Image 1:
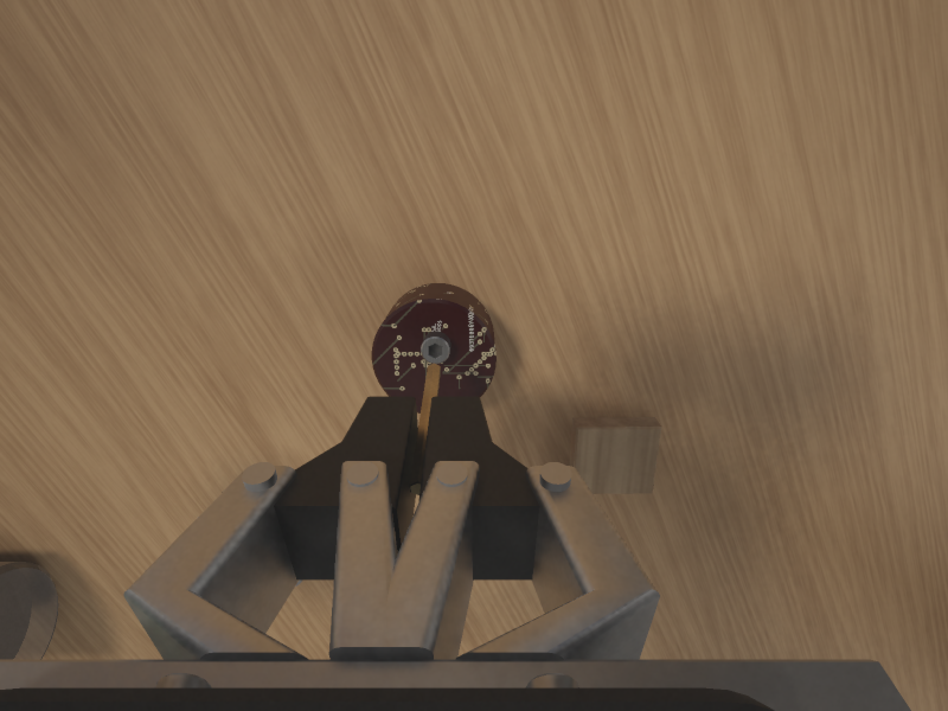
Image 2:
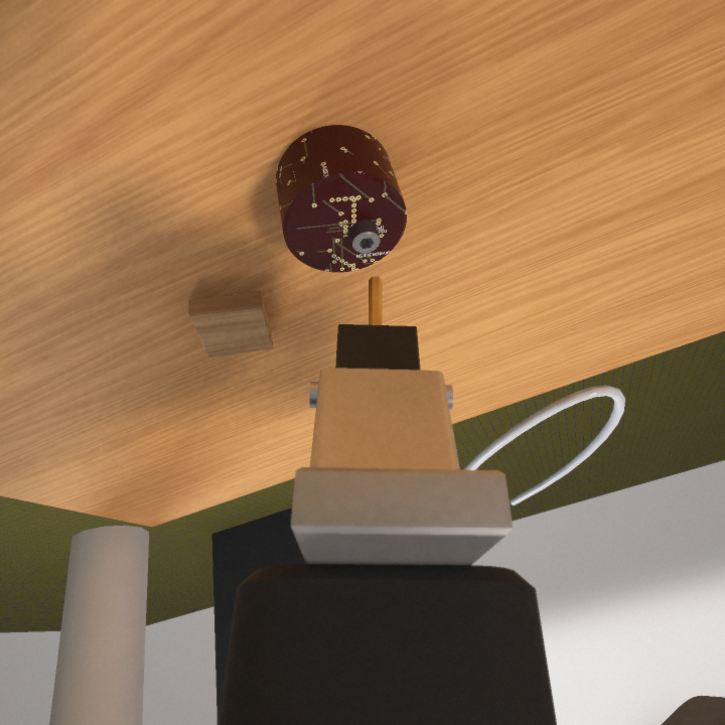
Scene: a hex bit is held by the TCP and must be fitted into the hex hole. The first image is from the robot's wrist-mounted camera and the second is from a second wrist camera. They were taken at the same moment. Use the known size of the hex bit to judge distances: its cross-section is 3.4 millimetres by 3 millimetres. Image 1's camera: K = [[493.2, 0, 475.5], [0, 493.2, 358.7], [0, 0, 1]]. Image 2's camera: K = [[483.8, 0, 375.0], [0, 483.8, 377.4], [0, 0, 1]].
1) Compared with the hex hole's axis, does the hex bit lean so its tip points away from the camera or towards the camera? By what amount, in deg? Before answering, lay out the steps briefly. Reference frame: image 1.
Tip at (434, 368)
30 mm back along its center line: (422, 456)
If it were straight, that would be at (420, 429)
The difference has a component of 27.3 px away from the camera
At about 4.78 px/mm, that's 27.3 / 4.78 = 5.7 mm
Its back end leans asin(5.7 / 30) = 11° that way, so its tip points towards the camera
Final answer: Towards, 11 deg
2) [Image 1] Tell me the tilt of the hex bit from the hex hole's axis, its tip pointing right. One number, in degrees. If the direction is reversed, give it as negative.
-3
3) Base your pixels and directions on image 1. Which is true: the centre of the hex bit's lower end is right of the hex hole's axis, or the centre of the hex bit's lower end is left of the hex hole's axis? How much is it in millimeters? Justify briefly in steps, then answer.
Tip at (434, 368), hex hole at (435, 351)
Gap along the axis ≈ 12.4 mm
Pushed straight in, it lands at (438, 351)
Its miss has a component of 2.9 px right
Scale that way ≈ 3.84 px/mm
Offset = 2.9 / 3.84 = 0.8 mm
Final answer: Right, 0.8 mm
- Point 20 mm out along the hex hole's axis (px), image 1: (427, 381)
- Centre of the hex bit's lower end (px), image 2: (375, 279)
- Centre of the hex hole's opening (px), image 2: (366, 243)
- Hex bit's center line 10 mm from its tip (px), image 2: (375, 309)
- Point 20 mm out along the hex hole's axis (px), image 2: (381, 299)
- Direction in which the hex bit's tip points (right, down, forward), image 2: [0.00, -0.86, 0.52]
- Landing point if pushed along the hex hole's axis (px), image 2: (366, 245)
